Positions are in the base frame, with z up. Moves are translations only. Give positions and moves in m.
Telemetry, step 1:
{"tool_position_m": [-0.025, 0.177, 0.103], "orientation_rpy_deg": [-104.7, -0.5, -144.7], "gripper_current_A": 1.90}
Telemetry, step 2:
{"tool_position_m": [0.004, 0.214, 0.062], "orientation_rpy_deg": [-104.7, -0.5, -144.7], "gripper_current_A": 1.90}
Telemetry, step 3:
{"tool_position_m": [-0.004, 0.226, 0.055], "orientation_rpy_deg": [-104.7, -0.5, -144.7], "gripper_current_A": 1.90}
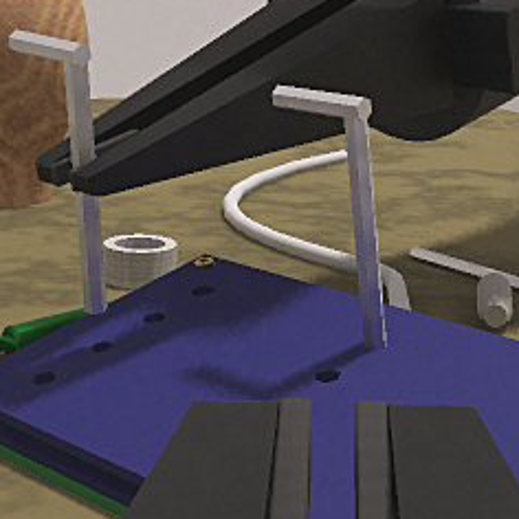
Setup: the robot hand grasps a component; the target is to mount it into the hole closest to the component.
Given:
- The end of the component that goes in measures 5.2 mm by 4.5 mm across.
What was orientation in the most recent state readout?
[-104.7, -0.5, -144.7]
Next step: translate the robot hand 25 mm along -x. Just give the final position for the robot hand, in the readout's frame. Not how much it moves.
[-0.029, 0.226, 0.055]
